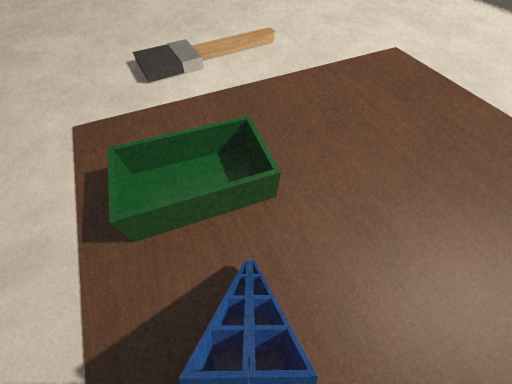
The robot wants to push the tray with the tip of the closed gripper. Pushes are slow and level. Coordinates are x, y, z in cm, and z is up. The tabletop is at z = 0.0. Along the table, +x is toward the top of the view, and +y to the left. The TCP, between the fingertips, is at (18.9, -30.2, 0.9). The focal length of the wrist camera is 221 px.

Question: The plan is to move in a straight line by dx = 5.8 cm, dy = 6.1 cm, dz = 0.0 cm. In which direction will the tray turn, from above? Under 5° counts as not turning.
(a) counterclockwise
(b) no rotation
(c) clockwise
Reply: c
